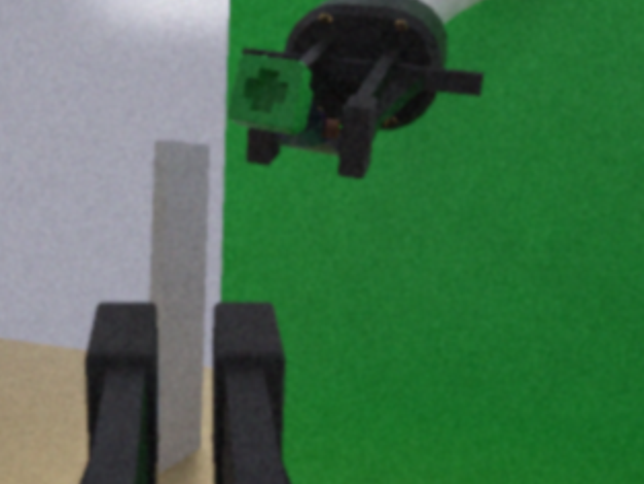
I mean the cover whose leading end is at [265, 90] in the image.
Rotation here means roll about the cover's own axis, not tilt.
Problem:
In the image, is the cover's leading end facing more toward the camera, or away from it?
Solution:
Toward
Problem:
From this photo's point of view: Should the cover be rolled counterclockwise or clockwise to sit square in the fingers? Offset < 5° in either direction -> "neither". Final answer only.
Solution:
neither
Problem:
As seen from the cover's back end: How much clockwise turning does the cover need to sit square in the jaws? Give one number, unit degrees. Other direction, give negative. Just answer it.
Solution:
3
